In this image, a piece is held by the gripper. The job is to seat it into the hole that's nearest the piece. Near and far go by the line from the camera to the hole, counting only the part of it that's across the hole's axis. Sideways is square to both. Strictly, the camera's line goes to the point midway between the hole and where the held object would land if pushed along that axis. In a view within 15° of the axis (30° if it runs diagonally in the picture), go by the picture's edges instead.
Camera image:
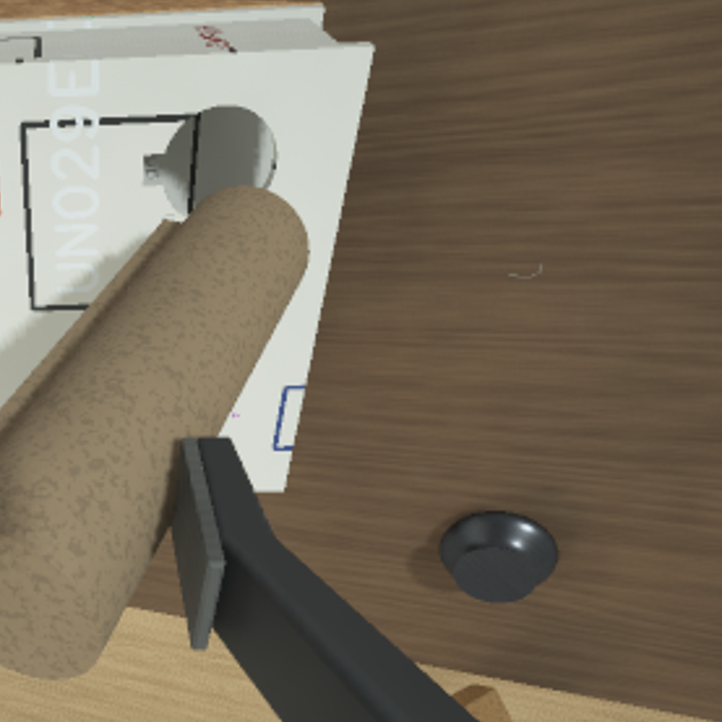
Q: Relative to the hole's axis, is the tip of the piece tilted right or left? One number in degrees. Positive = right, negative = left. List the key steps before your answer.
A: Tip at (243, 251)
50 mm back along its center line: (153, 385)
If it were straight, that would be at (303, 390)
The difference has a component of 134.4 px left
At about 6.65 px/mm, that's 134.4 / 6.65 = 20.2 mm
Its tail end leans asin(20.2 / 50) = 24° that way, so its tip points right
So: 24
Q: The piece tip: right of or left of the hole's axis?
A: Left
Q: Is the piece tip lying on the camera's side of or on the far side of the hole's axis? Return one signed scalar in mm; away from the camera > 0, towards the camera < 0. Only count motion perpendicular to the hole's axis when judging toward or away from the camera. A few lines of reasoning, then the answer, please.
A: Tip at (243, 251), hole at (218, 167)
Gap along the axis ≈ 34.1 mm
Pushed straight in, it lands at (216, 188)
Its miss has a component of 16.7 px away from the camera
Scale that way ≈ 4.25 px/mm
Offset = 16.7 / 4.25 = 3.9 mm
So: 3.9
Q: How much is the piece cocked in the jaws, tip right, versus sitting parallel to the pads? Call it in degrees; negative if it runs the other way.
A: 26
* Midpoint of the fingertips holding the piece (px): (43, 481)
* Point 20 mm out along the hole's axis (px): (234, 200)
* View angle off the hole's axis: 21 deg
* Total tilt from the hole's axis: 26 deg
